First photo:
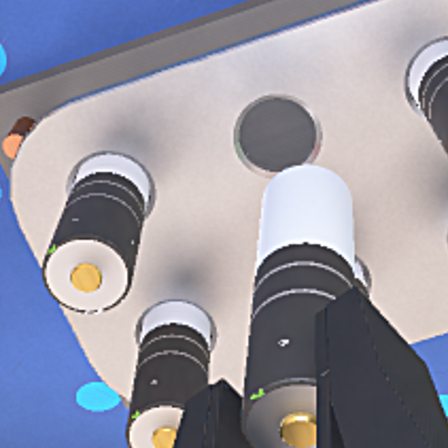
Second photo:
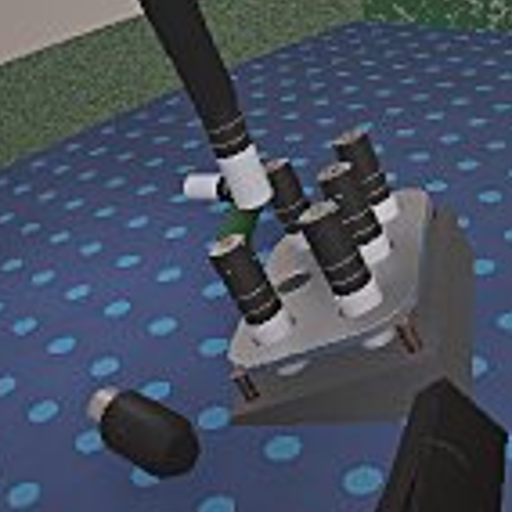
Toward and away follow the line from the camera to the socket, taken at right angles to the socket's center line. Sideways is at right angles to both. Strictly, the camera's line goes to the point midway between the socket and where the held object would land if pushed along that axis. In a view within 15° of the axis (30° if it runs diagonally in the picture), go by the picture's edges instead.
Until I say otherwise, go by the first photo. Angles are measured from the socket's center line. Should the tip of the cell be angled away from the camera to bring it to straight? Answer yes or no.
yes
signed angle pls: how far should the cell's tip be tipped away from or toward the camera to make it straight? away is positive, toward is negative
+8°
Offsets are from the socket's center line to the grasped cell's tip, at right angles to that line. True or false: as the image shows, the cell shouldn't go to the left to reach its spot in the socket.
False
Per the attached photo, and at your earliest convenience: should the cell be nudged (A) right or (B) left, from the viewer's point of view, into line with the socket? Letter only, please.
B
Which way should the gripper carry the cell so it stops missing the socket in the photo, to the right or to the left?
It should carry it to the left.
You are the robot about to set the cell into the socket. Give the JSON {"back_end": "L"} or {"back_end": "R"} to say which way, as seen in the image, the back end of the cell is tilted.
{"back_end": "L"}
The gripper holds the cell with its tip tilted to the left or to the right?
The tip is tilted to the right.
